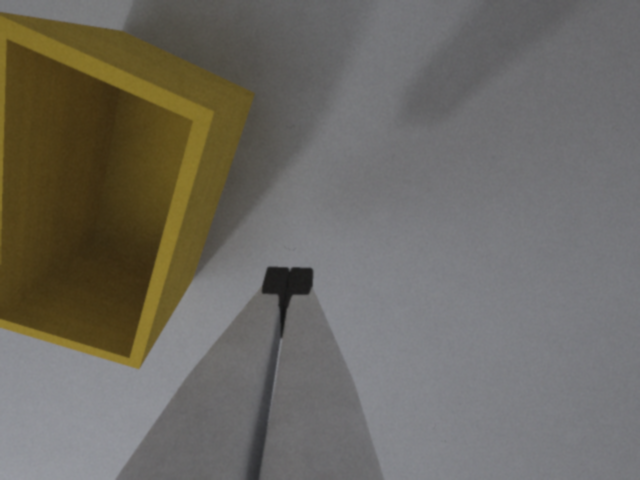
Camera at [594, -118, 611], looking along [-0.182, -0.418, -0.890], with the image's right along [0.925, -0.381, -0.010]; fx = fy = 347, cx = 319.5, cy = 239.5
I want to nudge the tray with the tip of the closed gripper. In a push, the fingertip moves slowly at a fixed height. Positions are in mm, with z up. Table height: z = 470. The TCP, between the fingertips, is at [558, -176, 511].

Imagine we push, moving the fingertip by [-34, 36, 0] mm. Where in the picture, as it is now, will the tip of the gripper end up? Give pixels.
[149, 227]

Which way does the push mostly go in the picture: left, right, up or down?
left

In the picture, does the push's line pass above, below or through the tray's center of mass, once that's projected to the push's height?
Through it

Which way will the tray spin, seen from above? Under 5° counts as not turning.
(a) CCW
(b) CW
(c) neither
c
